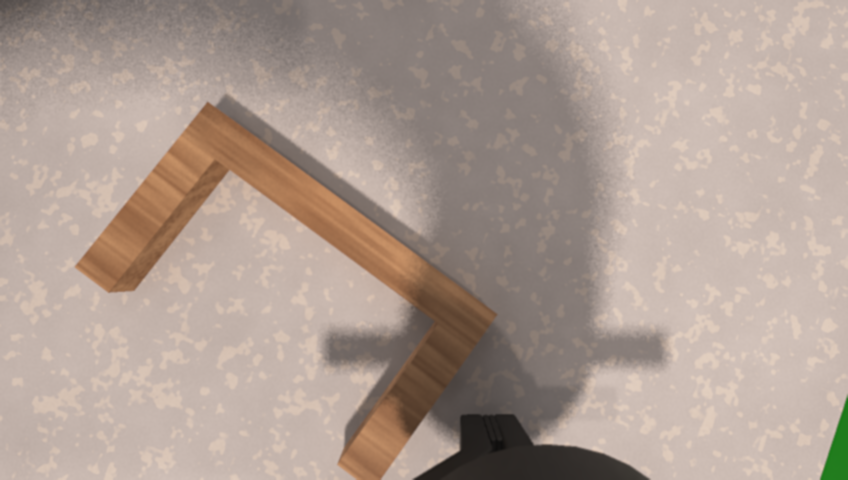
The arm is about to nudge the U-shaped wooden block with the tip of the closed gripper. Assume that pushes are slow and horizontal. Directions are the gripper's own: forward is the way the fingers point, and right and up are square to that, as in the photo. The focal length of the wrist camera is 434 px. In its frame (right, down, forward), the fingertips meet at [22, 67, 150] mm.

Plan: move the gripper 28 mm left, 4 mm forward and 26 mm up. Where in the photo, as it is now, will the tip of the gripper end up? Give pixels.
[408, 356]

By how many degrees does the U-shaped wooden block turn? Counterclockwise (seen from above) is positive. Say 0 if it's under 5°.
0

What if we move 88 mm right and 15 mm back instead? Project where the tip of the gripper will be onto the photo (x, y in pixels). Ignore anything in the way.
[772, 456]

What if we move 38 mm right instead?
[597, 432]
